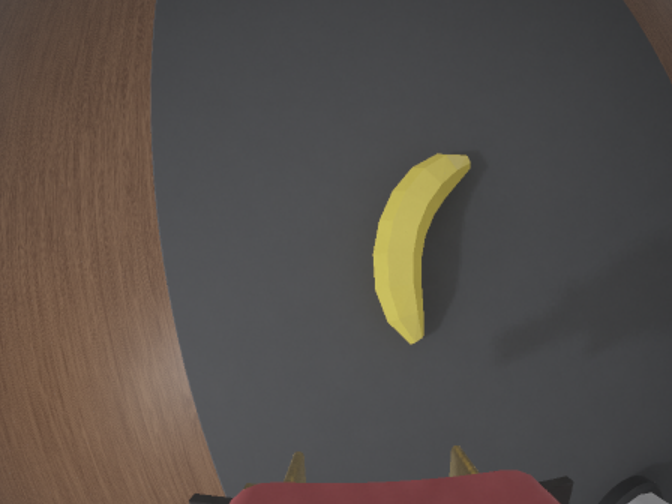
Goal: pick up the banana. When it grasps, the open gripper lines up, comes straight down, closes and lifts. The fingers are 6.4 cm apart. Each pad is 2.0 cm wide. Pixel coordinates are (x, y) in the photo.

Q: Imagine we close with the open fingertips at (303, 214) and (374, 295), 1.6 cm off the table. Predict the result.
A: A finger hits the banana on the way in.
